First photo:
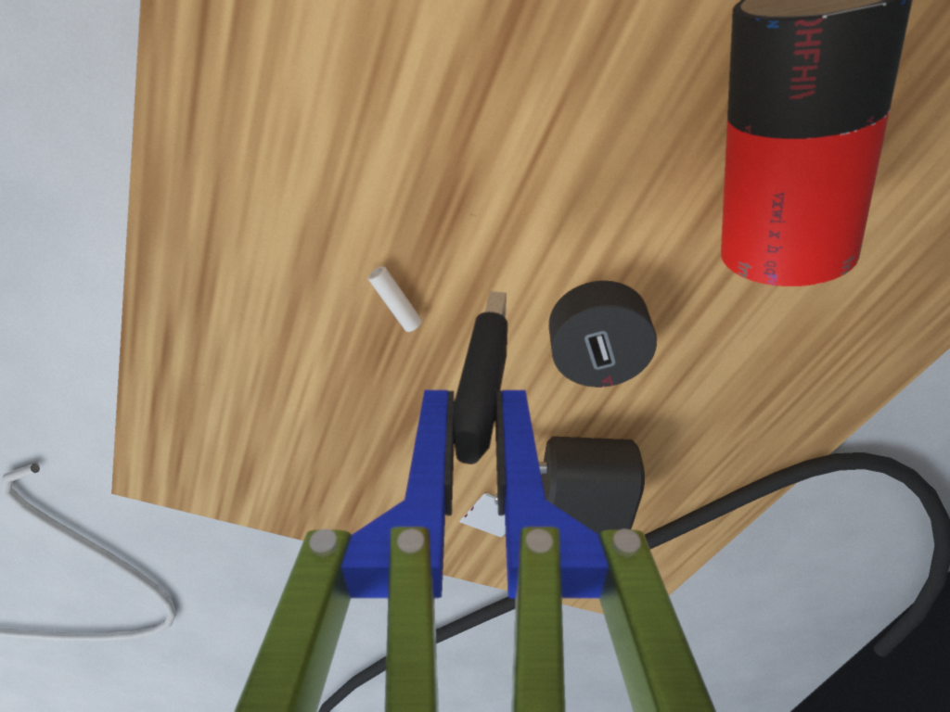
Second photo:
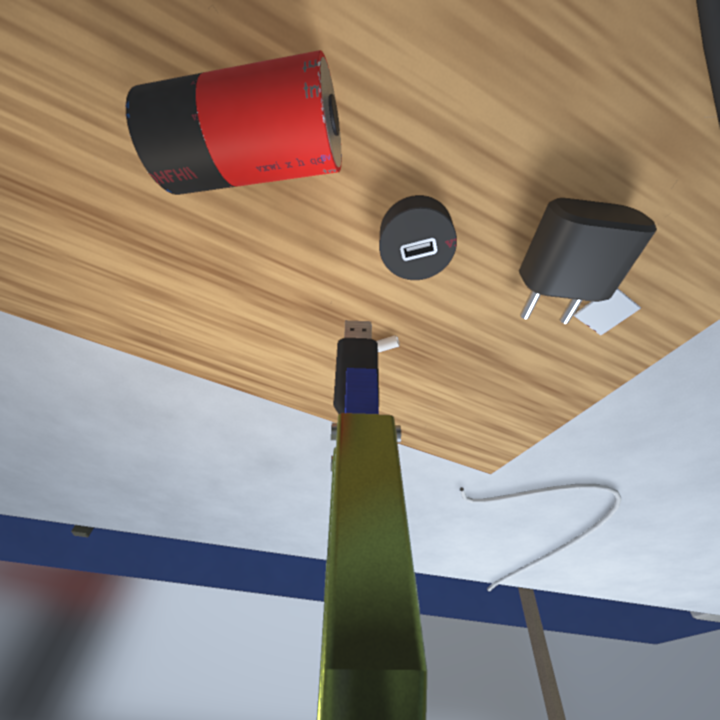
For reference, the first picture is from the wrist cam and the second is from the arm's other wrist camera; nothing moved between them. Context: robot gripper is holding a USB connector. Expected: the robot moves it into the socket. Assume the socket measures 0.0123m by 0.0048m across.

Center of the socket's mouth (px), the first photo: (600, 350)
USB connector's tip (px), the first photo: (497, 309)
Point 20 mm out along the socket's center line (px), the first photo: (609, 394)
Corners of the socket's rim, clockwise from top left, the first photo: (587, 337), (603, 333), (612, 363), (597, 367)
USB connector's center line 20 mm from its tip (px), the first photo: (487, 358)
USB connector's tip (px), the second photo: (358, 323)
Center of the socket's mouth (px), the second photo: (418, 249)
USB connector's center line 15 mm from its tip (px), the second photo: (357, 349)
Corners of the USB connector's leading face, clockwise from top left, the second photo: (344, 319), (371, 320), (371, 327), (344, 326)
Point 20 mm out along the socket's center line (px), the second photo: (421, 274)
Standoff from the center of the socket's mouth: 12 mm
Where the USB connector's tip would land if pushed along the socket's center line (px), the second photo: (359, 308)
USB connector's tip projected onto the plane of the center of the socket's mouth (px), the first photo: (497, 286)
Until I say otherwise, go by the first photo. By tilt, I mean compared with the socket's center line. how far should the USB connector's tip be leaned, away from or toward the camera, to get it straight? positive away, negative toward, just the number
+2°
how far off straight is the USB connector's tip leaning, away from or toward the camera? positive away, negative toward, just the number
-2°
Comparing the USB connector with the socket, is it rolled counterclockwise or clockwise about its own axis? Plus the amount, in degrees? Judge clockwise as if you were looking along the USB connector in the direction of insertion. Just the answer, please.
Clockwise, 20 degrees
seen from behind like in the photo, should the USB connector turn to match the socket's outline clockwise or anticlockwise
anticlockwise
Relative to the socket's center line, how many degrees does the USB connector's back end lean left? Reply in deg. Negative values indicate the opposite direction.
+8
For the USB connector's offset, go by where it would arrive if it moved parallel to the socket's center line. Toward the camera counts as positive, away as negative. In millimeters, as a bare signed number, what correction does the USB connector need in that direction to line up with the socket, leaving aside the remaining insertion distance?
-28
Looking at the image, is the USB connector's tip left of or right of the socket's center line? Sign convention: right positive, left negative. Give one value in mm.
-27
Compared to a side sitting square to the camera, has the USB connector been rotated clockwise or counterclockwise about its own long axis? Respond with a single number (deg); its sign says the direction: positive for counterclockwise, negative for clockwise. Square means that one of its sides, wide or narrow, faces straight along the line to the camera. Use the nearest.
+9
